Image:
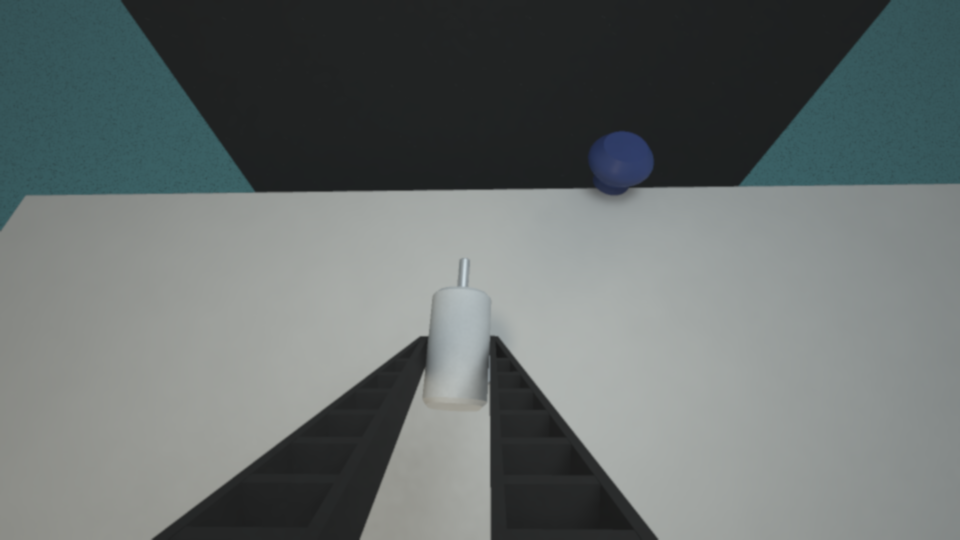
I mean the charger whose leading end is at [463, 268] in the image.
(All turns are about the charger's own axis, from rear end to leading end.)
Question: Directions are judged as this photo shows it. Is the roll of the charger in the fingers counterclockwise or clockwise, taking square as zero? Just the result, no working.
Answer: clockwise
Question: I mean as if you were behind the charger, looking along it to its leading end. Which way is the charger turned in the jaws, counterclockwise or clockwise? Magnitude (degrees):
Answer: clockwise, 6°
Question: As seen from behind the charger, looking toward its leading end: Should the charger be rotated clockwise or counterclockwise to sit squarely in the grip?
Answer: counterclockwise
